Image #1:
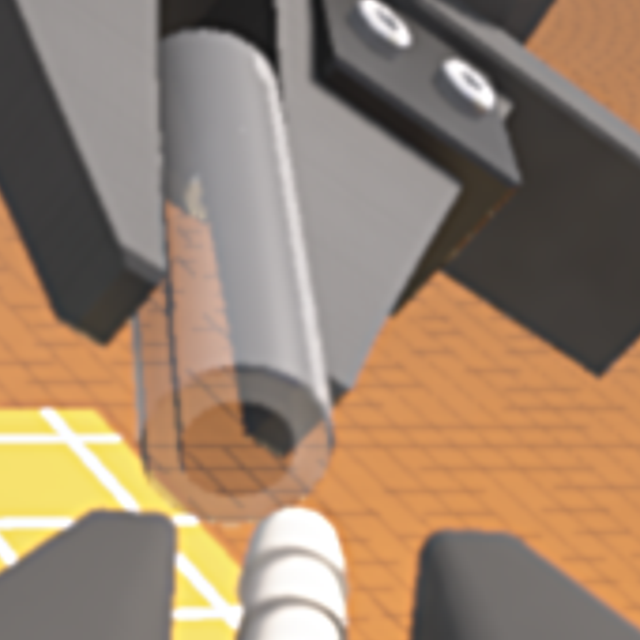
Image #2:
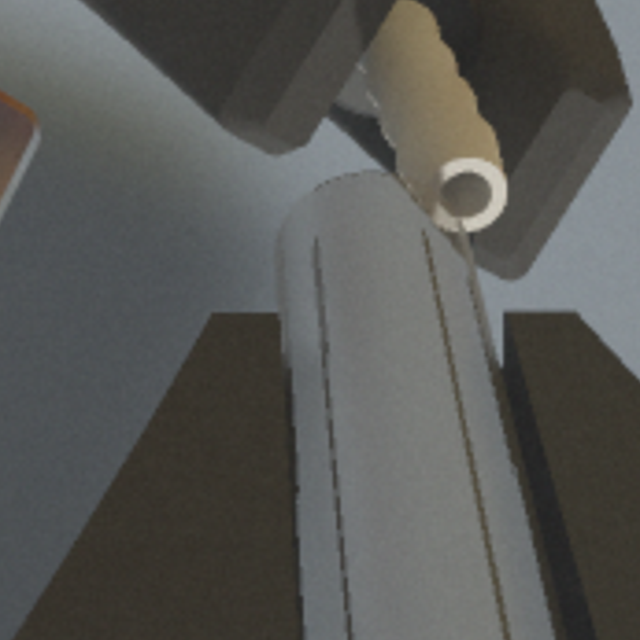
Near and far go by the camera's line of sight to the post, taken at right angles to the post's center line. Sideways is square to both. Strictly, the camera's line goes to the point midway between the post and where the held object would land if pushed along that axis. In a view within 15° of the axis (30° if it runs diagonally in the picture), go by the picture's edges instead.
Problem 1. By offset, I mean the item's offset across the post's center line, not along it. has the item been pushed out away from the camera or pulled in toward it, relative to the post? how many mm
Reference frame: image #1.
pulled in toward the camera, 5.0 mm
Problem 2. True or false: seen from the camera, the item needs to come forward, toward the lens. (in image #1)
False
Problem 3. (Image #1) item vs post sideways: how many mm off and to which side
3.1 mm, left
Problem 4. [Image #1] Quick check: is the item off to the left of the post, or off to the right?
It's off to the left.
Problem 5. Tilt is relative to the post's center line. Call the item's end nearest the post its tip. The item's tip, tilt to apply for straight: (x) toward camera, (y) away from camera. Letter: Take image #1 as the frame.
x
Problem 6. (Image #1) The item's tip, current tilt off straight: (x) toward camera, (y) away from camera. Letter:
y
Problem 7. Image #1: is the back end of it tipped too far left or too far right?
left
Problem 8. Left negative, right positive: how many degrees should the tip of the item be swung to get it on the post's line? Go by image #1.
-5°
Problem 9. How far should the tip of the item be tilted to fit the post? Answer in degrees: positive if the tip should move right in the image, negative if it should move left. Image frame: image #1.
-5°
